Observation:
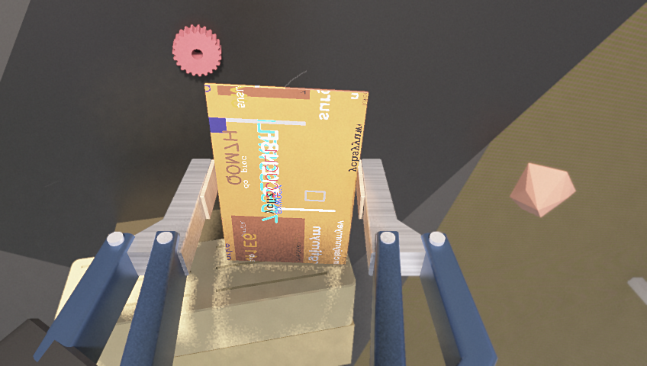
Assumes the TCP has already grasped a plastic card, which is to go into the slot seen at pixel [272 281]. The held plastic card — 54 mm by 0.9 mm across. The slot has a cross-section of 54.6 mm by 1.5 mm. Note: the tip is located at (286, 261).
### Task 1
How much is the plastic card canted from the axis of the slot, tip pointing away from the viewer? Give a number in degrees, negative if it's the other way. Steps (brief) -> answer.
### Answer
Tip at (286, 261)
50 mm back along its center line: (286, 174)
If it were straight, that would be at (278, 179)
The difference has a component of 4.2 px away from the viewer
At about 1.7 px/mm, that's 4.2 / 1.7 = 2.5 mm
Its rear end leans asin(2.5 / 50) = 3° that way, so its tip points toward the viewer
Answer: -3
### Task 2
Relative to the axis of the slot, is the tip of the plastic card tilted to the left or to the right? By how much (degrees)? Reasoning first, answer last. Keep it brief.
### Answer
Tip at (286, 261)
50 mm back along its center line: (286, 174)
If it were straight, that would be at (278, 179)
The difference has a component of 8.6 px to the right
At about 2.64 px/mm, that's 8.6 / 2.64 = 3.3 mm
Its rear end leans asin(3.3 / 50) = 4° that way, so its tip points to the left
Answer: Left, 4°
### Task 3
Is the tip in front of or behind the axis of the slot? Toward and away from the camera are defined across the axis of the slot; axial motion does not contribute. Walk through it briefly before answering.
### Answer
Tip at (286, 261), slot at (272, 281)
Gap along the axis ≈ 17.9 mm
Pushed straight in, it lands at (288, 284)
Its miss has a component of 5.3 px toward the viewer
Scale that way ≈ 1.71 px/mm
Offset = 5.3 / 1.71 = 3.1 mm
Answer: In front
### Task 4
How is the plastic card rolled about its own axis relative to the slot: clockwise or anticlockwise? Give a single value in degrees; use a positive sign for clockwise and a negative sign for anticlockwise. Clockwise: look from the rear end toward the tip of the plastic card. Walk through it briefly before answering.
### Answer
Across its tip, its midline runs from (230, 259) to (342, 263)
Matched to the slot, that would run from (229, 268) to (341, 255)
So it's rolled about 11° clockwise
Answer: 11
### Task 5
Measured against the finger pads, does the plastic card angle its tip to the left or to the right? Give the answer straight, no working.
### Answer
Left
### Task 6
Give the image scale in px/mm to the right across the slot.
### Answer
2.1
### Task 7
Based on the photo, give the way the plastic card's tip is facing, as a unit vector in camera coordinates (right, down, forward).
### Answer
[-0.06, 0.79, 0.62]
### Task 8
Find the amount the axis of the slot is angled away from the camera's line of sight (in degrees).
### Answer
36°
